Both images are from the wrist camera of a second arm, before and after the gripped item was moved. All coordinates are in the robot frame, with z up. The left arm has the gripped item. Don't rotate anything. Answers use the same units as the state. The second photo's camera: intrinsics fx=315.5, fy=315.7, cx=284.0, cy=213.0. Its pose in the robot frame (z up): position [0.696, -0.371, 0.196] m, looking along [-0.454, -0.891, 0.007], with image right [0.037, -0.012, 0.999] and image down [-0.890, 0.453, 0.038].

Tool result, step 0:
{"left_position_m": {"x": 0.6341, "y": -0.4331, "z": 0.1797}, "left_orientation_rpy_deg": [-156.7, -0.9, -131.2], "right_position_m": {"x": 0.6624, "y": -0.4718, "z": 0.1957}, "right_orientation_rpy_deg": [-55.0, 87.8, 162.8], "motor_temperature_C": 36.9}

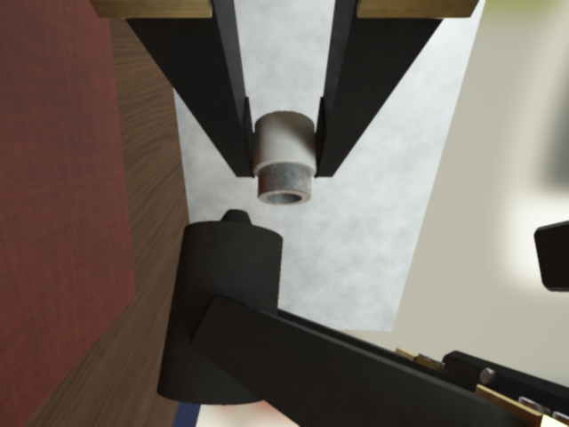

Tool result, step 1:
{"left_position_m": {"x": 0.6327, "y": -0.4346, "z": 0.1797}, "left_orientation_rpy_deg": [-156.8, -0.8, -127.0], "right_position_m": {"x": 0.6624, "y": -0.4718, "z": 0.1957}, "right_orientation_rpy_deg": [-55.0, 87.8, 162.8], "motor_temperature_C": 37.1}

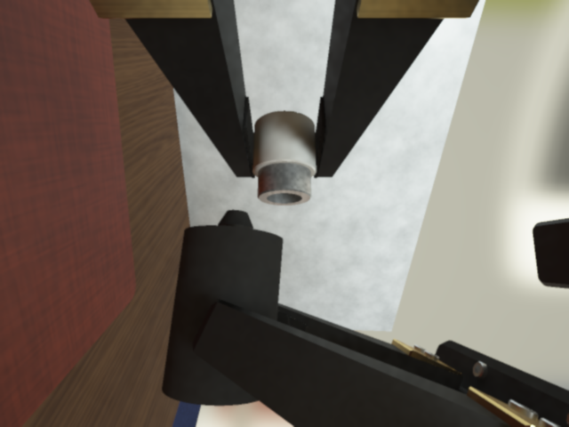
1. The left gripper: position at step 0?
{"x": 0.6341, "y": -0.4331, "z": 0.1797}
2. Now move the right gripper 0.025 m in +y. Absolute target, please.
{"x": 0.6624, "y": -0.4468, "z": 0.1957}
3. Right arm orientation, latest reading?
[-55.0, 87.8, 162.8]
